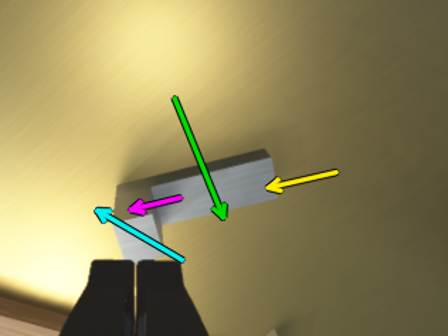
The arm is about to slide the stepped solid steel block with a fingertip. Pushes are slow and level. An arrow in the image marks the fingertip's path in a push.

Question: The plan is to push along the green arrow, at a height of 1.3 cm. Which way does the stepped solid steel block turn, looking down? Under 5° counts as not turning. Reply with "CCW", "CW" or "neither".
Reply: CW
